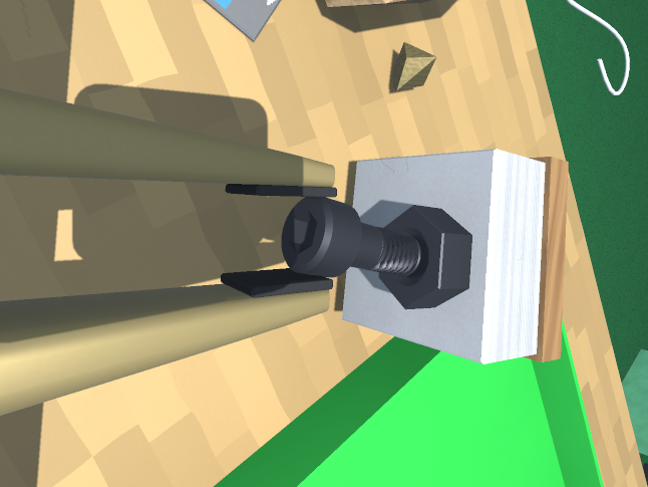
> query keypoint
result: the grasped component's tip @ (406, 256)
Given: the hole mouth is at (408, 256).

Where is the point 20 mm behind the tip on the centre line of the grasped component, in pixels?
(344, 241)
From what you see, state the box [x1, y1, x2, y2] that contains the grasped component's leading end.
[391, 236, 421, 276]
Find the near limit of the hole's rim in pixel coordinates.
(424, 257)
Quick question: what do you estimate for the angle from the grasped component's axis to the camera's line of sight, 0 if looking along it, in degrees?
42
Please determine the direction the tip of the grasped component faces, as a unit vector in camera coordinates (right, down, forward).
[0.64, 0.28, 0.71]
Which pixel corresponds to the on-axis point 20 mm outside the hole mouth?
(340, 253)
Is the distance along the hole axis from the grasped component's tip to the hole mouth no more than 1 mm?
Yes
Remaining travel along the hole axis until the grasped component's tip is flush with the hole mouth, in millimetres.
1 mm
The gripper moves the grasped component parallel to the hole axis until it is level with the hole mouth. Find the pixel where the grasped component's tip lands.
(408, 256)
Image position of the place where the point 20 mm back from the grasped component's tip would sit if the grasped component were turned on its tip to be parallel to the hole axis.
(337, 253)
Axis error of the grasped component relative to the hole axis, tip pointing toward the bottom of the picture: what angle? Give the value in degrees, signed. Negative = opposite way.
+7
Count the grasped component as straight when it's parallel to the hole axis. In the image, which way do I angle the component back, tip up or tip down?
Tip up
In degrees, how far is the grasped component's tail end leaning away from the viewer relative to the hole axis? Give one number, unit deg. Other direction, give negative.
-6
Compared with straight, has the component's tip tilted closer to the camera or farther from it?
Farther from the camera.
